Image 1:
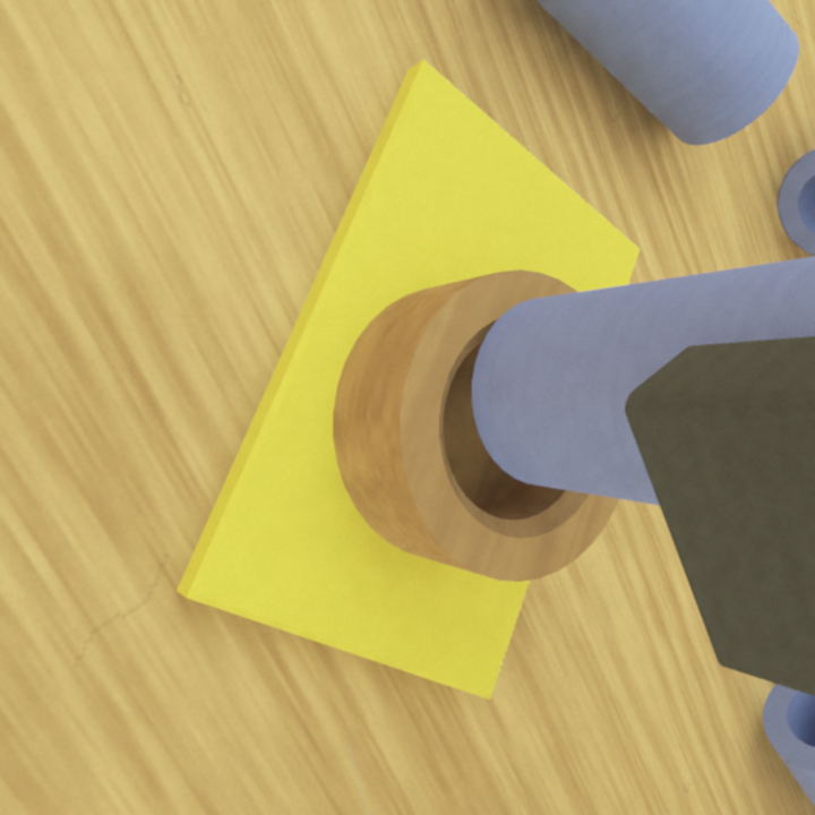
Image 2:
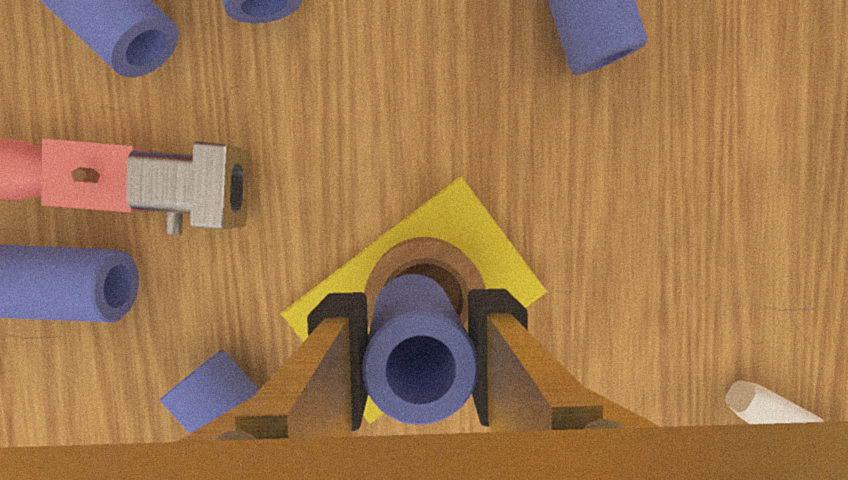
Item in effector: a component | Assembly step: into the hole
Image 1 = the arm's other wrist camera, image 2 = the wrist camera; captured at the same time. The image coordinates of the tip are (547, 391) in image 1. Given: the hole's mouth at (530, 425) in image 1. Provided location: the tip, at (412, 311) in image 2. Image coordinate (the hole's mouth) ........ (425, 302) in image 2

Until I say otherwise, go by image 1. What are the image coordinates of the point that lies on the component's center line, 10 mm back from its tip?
(606, 392)

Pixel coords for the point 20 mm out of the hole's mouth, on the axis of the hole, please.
(662, 429)

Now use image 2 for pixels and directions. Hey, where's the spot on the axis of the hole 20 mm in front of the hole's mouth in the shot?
(427, 319)

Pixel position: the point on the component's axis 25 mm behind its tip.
(415, 334)

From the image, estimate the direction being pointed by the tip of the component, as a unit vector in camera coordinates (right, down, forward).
[-0.06, -0.08, 0.99]

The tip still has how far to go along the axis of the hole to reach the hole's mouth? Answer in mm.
1 mm

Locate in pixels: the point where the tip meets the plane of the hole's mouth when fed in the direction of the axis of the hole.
(412, 311)

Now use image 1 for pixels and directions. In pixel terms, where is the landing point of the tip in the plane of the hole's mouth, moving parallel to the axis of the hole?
(544, 391)

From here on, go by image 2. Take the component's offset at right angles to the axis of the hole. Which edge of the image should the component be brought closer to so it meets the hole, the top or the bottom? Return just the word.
top

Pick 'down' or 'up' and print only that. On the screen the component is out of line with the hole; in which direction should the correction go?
up

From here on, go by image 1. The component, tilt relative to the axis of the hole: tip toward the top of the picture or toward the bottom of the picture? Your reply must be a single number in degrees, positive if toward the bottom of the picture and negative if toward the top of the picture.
-1
